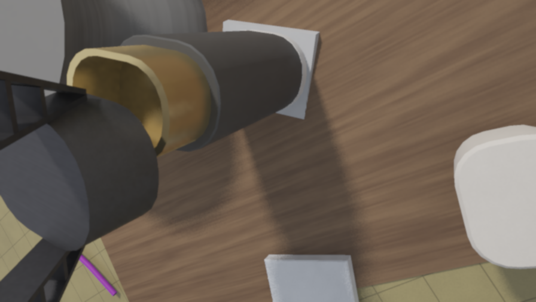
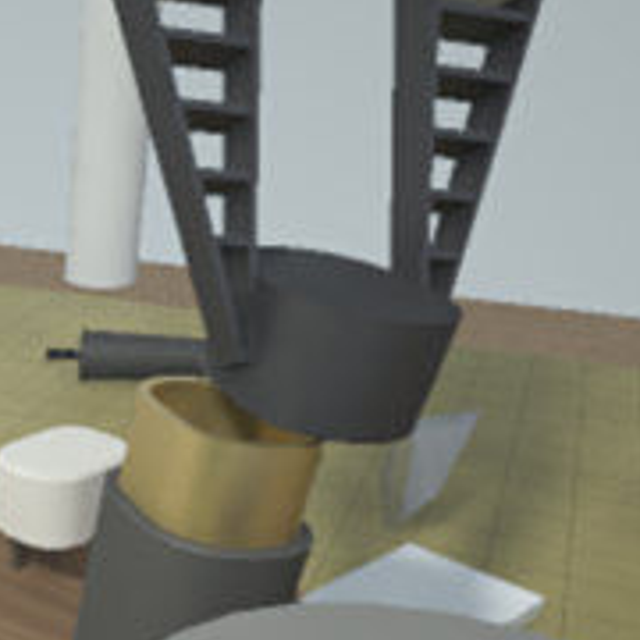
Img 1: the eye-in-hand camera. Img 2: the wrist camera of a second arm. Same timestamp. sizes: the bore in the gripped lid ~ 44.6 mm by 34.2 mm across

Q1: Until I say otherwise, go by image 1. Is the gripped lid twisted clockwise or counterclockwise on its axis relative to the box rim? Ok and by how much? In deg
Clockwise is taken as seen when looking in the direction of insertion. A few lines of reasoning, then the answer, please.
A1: Across its leading end, its midline runs from x=101, y=97 to x=109, y=205
Matched to the box rim, that would run from x=101, y=97 to x=109, y=205
So it's rolled about 0°
Final answer: 0°
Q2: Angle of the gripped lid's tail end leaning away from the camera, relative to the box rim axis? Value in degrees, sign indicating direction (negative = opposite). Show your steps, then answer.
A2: If it were straight, the gripped lid would be seen about 54° from end-on
It's seen about 57° from end-on
Its tail end leans 57 - 54 = 3° away from the camera, so its leading end points toward the camera
Final answer: 3
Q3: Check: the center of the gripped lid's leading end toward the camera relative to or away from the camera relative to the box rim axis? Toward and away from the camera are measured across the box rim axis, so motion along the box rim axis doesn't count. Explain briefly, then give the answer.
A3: Image 1: leading end at x=105, y=154, box rim at x=114, y=106
Image 2: leading end at x=303, y=394, box rim at x=230, y=409
Let g be the gap along the axis, d the offset away from image 1's camera, and s the offset downward in image 1
s ≈ 13.7 mm
In image 1 it looks 7.3 mm out along the axis: 0.77 g + 0.64 d - 0.04 s = 7.3
In image 2 it looks 5.7 mm out along the axis: 0.96 g - 0.14 d + 0.23 s = 5.7
Solving: g = 3.8 mm, d = 7.7 mm
Final answer: away
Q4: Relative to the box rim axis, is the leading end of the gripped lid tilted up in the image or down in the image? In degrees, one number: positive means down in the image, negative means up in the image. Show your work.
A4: Leading end at x=105, y=154
20 mm back along its center line: x=43, y=175
If it were straight, that would be at x=46, y=176
The difference has a component of 2.3 px up in the image
At about 3.64 px/mm, that's 2.3 / 3.64 = 0.6 mm
Its tail end leans asin(0.6 / 20) = 2° that way, so its leading end points down in the image
Final answer: 2
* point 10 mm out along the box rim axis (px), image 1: x=87, y=112
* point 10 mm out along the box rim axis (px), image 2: x=242, y=361
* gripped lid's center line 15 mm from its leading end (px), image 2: x=328, y=322
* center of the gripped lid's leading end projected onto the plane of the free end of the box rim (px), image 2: x=298, y=412
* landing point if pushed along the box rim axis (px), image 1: x=114, y=151
